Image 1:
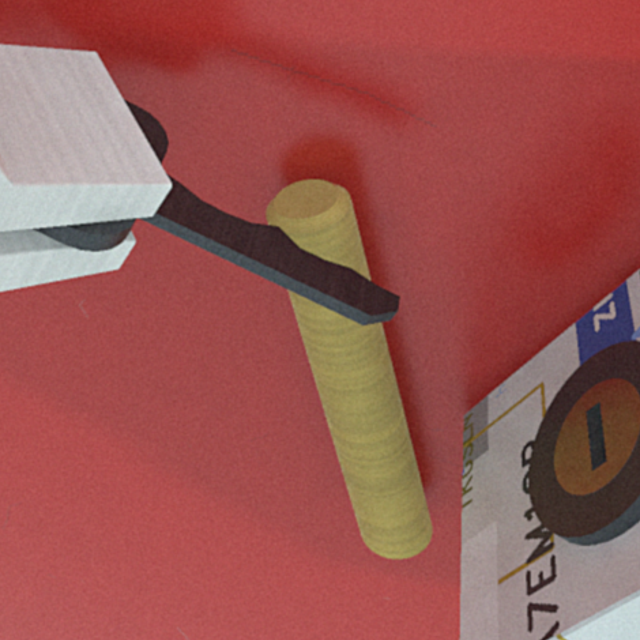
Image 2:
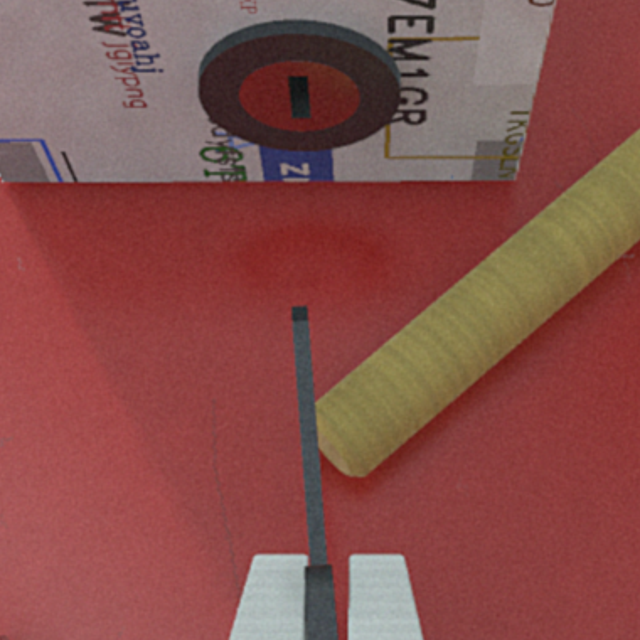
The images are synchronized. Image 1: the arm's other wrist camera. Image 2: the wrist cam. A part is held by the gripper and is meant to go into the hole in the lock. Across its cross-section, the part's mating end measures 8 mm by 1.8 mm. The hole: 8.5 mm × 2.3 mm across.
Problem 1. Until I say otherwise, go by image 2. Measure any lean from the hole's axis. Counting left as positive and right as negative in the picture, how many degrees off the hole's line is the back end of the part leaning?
-5°

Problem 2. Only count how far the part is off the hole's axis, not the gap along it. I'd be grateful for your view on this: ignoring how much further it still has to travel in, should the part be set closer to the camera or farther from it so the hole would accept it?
closer
